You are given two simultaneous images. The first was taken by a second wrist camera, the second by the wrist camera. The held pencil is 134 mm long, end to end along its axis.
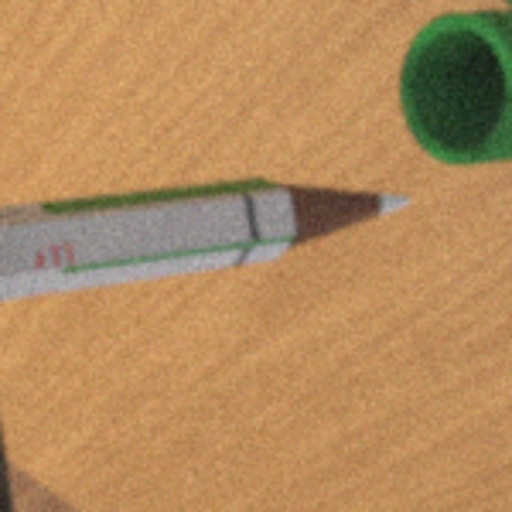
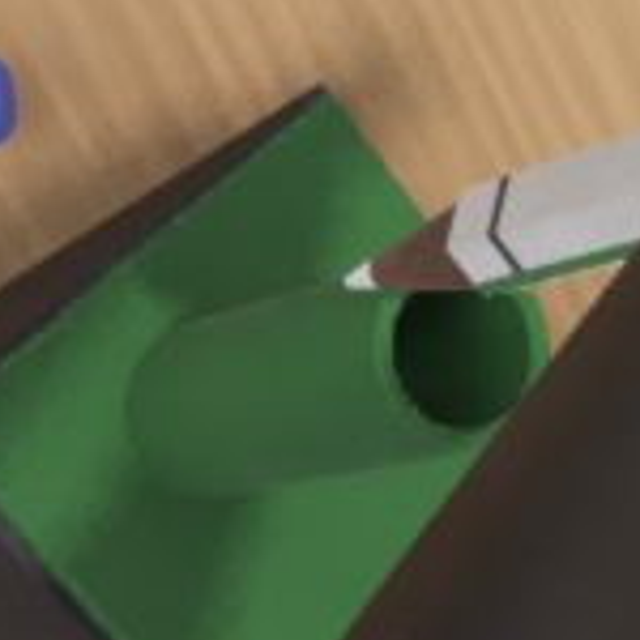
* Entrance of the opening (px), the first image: (453,89)
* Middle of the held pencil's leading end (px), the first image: (406,200)
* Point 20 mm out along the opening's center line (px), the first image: (315,101)
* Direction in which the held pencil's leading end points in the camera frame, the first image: [0.89, -0.10, 0.44]
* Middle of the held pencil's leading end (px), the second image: (349,281)
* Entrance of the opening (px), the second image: (468,347)
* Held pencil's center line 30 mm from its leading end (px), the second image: (582,214)
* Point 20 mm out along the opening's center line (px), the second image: (616,311)
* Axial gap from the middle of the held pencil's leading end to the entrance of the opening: 2.7 mm
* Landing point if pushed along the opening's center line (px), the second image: (331,286)
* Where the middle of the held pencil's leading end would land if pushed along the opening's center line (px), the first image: (423,198)
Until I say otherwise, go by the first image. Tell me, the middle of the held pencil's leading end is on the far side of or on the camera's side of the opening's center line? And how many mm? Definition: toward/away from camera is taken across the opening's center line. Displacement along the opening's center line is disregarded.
Far side, 6.1 mm
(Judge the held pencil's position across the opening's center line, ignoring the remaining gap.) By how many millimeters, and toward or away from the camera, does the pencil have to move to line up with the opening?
6.1 mm toward the camera.
